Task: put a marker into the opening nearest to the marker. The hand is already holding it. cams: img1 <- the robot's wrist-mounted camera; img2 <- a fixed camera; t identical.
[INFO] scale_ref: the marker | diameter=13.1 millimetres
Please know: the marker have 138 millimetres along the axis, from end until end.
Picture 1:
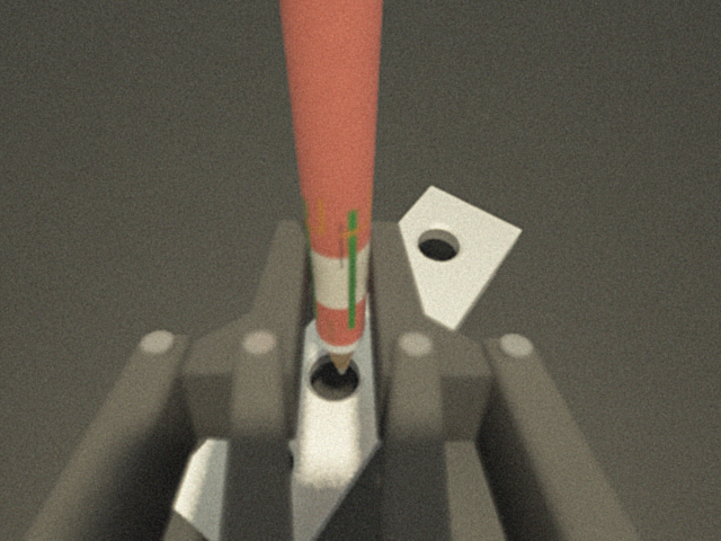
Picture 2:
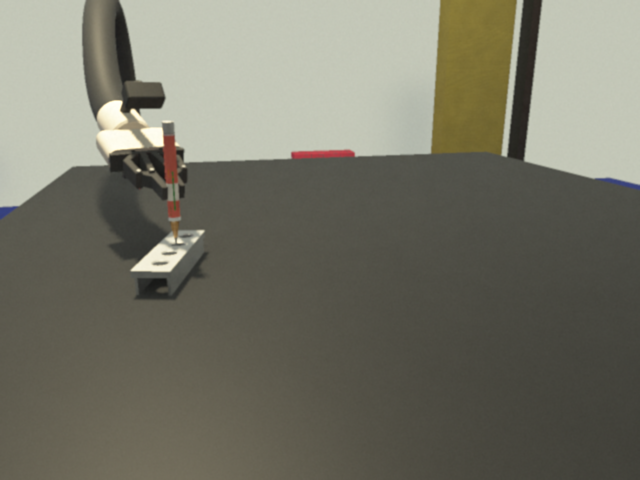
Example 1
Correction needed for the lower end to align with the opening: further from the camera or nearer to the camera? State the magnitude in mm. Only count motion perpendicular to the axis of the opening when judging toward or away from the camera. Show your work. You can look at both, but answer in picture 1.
Picture 1: lower end at (341, 372), opening at (334, 374)
Picture 2: lower end at (176, 243), opening at (178, 243)
Let g be the gap along the axis, d the offset away from picture 1's camera, and s the offset to the right in picture 1
s ≈ 2.3 mm
In picture 1 it looks 0.5 mm out along the axis: 0.42 g + 0.91 d - 0.01 s = 0.5
In picture 2 it looks 0.8 mm out along the axis: 0.96 g - 0.27 d - 0.09 s = 0.8
Solving: g = 1.1 mm, d = 0.1 mm
Answer: Nearer, 0.1 mm
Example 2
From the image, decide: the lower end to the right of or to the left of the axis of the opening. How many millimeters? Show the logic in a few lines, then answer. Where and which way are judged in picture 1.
Lower end at (341, 372), opening at (334, 374)
Gap along the axis ≈ 1.1 mm
Pushed straight in, it lands at (341, 373)
Its miss has a component of 7.2 px to the right
Scale that way ≈ 3.16 px/mm
Offset = 7.2 / 3.16 = 2.3 mm
Answer: Right, 2.3 mm
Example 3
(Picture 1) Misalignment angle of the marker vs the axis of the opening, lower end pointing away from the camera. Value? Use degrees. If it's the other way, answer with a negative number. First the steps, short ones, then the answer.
Lower end at (341, 372)
50 mm back along its center line: (339, 286)
If it were straight, that would be at (344, 281)
The difference has a component of 4.7 px nearer to the camera
At about 3.49 px/mm, that's 4.7 / 3.49 = 1.3 mm
Its tail end leans asin(1.3 / 50) = 1° that way, so its lower end points further from the camera
Answer: 1
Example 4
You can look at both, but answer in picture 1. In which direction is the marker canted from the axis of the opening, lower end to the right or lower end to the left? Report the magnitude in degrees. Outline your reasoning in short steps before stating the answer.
Lower end at (341, 372)
50 mm back along its center line: (339, 286)
If it were straight, that would be at (344, 281)
The difference has a component of 5.0 px to the left
At about 4.24 px/mm, that's 5.0 / 4.24 = 1.2 mm
Its tail end leans asin(1.2 / 50) = 1° that way, so its lower end points to the right
Answer: Right, 1°
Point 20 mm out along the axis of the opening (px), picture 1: (334, 344)
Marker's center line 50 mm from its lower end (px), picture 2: (173, 200)
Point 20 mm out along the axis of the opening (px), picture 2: (176, 227)
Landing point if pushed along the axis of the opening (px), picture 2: (176, 244)
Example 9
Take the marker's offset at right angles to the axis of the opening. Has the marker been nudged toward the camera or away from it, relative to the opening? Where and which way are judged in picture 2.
Toward it
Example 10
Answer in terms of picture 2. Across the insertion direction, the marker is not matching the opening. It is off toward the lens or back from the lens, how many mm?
Toward the lens, 0.8 mm.
